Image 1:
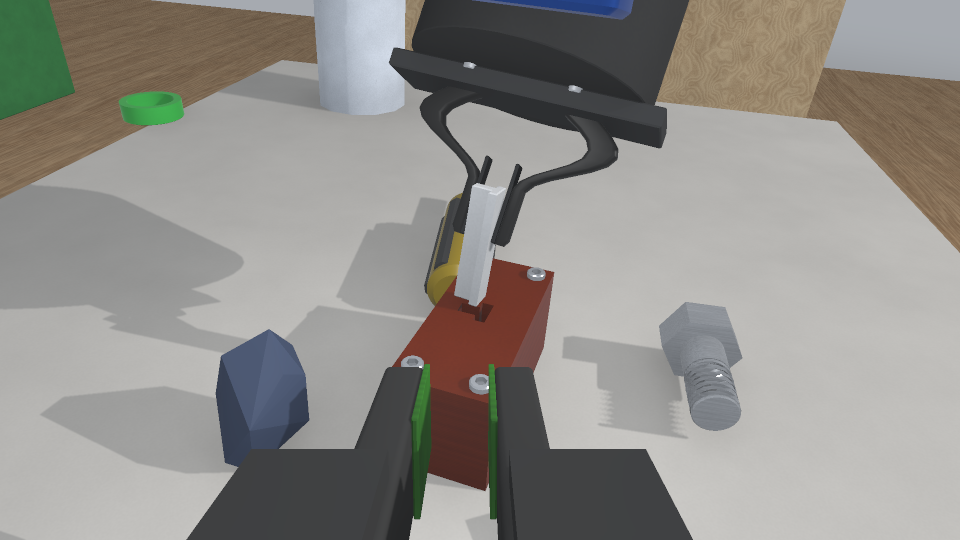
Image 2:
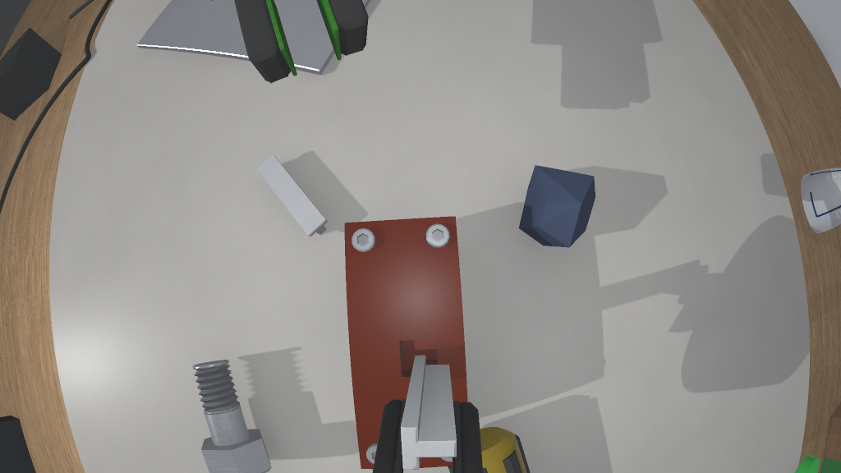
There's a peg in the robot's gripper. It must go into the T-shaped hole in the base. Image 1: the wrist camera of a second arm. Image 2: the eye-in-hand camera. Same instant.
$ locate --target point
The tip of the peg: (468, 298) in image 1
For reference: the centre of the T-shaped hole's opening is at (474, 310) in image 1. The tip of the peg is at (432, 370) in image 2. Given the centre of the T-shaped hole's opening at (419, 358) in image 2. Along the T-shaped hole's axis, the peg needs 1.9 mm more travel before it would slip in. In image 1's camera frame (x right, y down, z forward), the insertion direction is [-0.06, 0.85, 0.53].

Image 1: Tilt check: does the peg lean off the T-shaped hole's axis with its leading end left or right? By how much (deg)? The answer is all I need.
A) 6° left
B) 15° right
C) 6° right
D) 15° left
A

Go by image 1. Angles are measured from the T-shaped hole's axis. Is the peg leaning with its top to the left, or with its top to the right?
Top to the right

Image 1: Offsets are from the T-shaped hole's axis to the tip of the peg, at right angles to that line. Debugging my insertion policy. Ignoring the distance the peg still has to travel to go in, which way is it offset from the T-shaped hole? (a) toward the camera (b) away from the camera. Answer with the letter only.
b

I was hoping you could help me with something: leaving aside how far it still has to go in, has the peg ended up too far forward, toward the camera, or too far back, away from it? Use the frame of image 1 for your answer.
back

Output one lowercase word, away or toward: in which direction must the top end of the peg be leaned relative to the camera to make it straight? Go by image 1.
toward
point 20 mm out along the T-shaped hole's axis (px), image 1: (477, 257)
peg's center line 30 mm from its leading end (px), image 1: (483, 212)
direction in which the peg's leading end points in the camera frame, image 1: [-0.16, 0.90, 0.41]
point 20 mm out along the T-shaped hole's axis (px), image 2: (419, 374)
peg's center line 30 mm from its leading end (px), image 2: (430, 426)
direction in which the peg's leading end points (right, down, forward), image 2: [0.05, 0.03, 1.00]
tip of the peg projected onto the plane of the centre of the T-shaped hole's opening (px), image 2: (432, 368)
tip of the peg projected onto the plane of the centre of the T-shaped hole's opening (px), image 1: (468, 302)

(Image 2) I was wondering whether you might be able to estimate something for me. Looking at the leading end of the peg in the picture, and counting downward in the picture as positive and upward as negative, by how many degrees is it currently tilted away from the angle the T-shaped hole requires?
-9°

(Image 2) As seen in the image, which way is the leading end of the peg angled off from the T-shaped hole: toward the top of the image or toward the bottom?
top
